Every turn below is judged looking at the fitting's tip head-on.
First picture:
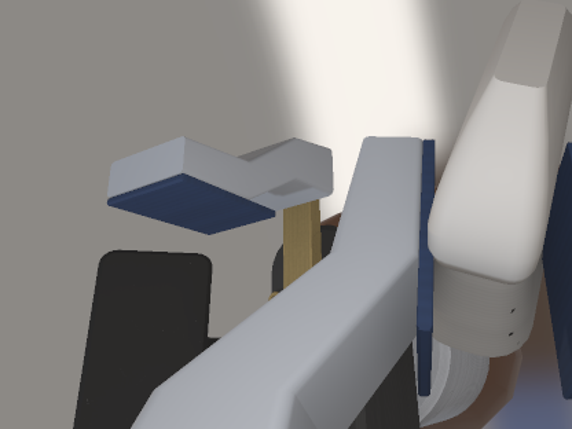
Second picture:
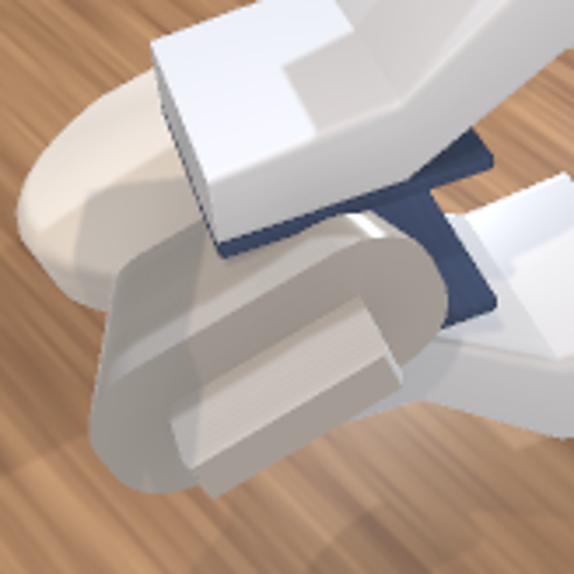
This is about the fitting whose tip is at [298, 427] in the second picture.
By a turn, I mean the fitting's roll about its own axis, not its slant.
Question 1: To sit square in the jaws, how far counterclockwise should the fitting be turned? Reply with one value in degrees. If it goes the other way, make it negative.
-16
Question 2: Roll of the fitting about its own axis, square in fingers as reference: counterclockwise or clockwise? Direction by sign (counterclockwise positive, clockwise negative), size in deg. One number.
16
